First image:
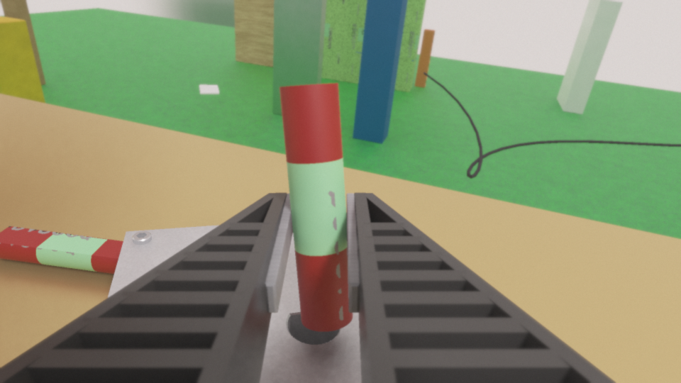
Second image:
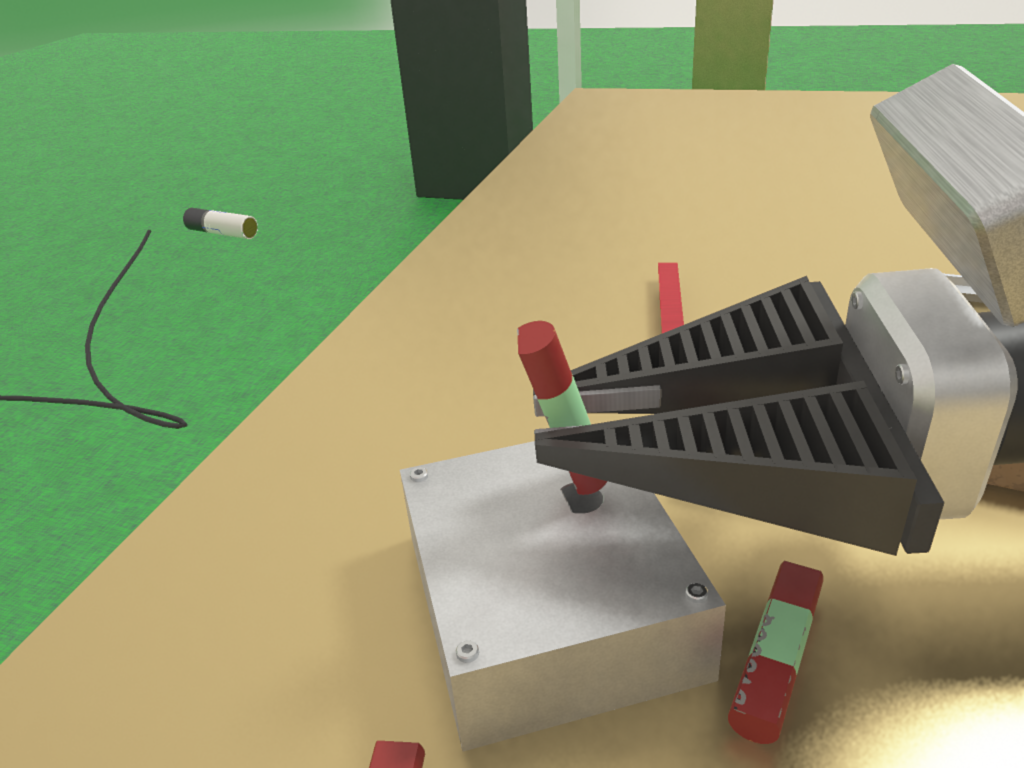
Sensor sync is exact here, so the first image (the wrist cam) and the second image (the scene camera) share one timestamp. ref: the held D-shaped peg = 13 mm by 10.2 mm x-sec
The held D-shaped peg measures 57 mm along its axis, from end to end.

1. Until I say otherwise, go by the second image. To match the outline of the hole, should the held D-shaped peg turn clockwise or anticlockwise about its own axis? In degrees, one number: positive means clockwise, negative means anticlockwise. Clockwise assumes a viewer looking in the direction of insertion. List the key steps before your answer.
Across its tip, its midline runs from [572, 481] to [604, 473]
Matched to the hole, that would run from [573, 484] to [603, 470]
So it's rolled about 15° clockwise
So: -15
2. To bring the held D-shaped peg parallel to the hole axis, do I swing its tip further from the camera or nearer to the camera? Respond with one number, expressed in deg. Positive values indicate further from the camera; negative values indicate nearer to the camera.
-9
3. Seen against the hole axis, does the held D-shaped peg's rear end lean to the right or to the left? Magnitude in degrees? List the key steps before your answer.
Tip at [588, 477]
50 mm back along its center line: [539, 356]
If it were straight, that would be at [585, 333]
The difference has a component of 46.2 px to the left
At about 3.75 px/mm, that's 46.2 / 3.75 = 12.3 mm
Its rear end leans asin(12.3 / 50) = 14° that way, so its tip points to the right
So: Left, 14°
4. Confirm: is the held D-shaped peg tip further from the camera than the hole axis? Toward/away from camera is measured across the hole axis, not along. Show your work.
The second image: tip at [588, 477], hole at [580, 497]
The first image: tip at [327, 317], hole at [314, 322]
Let g be the gap along the axis, d the offset away from the second image's camera, and s the offset to the right in the second image
s ≈ 2.6 mm
In the second image it looks 5.8 mm out along the axis: 0.76 g + 0.65 d = 5.8
In the first image it looks 3.2 mm across the axis (right is positive): 1.0 d - 0.04 s = 3.2
Solving: g = 4.8 mm, d = 3.3 mm
So: Yes
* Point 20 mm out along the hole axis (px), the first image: [318, 261]
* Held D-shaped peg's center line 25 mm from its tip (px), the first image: [319, 222]
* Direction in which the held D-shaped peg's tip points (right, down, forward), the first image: [0.06, 0.97, 0.23]
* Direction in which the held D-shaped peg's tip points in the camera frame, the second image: [0.32, 0.71, 0.63]
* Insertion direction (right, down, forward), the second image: [0.07, 0.84, 0.54]
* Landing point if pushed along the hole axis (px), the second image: [588, 490]
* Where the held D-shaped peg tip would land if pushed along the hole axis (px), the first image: [325, 331]
